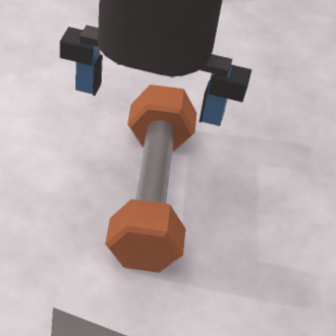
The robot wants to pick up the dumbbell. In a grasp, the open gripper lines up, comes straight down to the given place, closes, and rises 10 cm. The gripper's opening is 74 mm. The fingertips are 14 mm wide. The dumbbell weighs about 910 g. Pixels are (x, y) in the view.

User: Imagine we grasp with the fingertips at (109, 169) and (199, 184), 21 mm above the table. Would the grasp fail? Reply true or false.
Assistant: false
